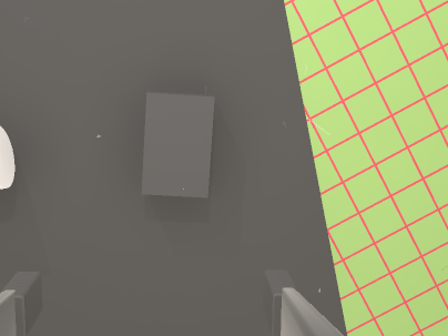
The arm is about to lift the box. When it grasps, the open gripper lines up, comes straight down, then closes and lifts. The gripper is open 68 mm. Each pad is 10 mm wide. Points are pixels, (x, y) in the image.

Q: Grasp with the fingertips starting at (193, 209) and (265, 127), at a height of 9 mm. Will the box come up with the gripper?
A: No.
